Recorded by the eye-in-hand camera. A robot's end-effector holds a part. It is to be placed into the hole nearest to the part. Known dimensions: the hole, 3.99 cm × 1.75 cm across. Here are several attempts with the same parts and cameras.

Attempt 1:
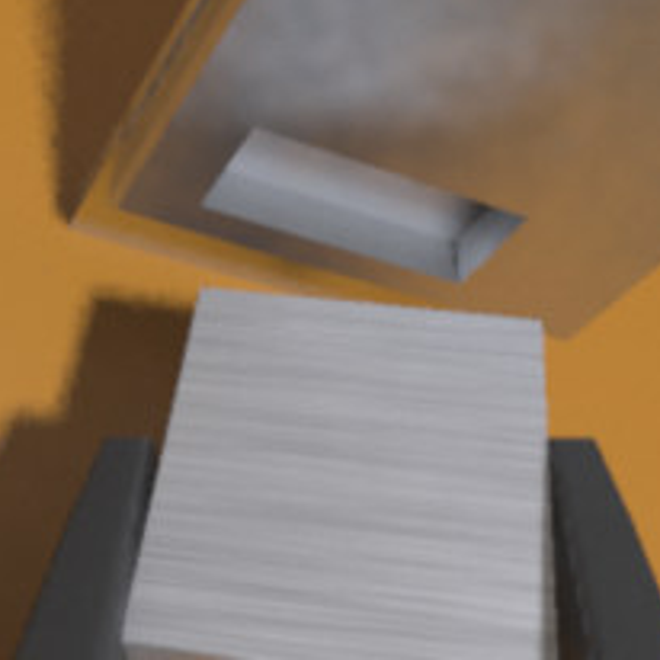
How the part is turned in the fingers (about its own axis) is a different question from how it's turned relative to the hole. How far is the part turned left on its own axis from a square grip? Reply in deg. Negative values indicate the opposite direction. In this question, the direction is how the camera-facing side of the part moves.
0.2
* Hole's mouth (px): [365, 211]

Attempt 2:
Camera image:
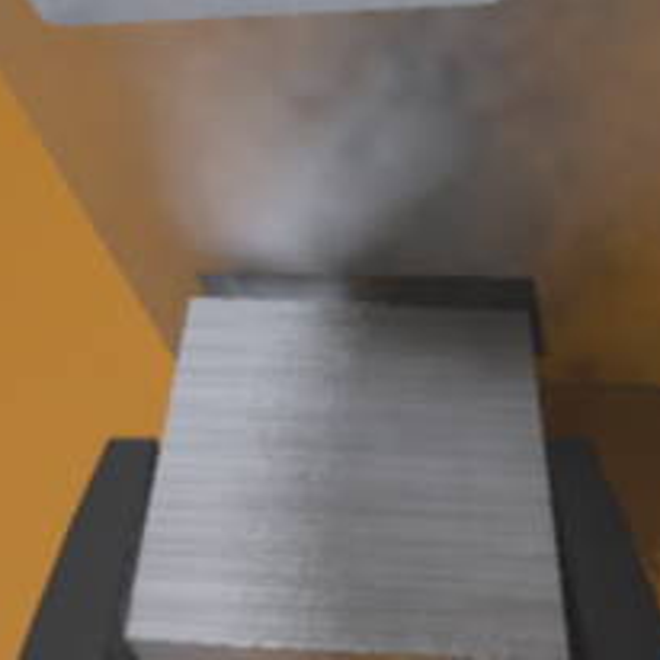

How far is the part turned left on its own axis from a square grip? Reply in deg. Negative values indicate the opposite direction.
-0.4
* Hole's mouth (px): [372, 315]

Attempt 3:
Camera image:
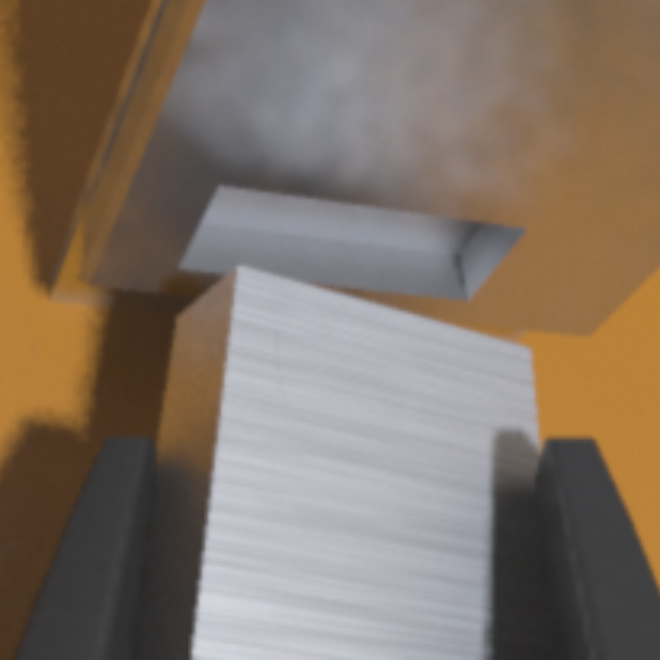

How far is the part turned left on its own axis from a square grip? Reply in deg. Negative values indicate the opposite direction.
-30.2
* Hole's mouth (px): [354, 248]

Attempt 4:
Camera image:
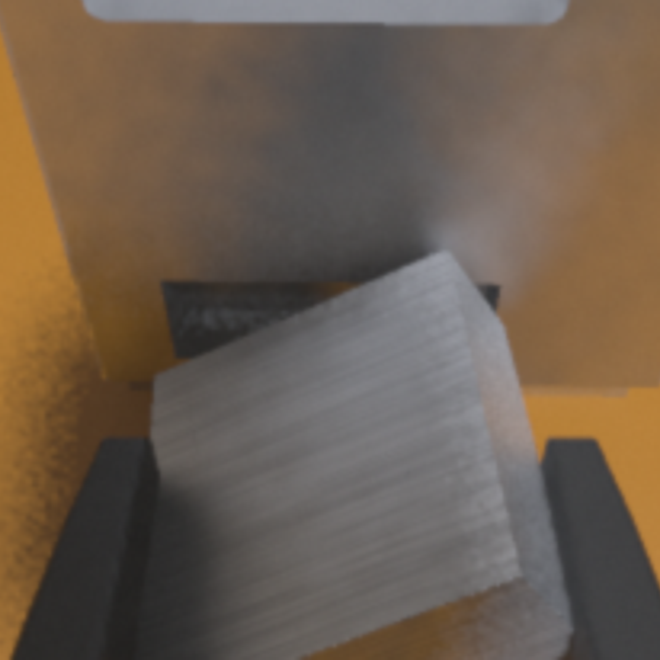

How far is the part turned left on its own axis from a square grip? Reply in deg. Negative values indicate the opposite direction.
27.8
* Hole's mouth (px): [331, 323]
